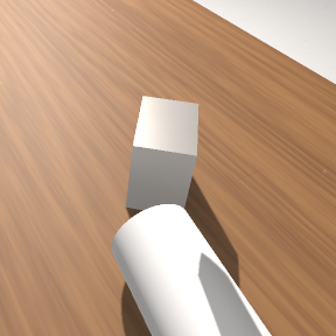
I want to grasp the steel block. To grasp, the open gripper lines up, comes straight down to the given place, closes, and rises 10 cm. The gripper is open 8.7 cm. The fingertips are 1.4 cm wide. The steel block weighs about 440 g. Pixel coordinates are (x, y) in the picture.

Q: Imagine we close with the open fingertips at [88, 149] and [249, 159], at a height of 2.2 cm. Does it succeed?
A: Yes
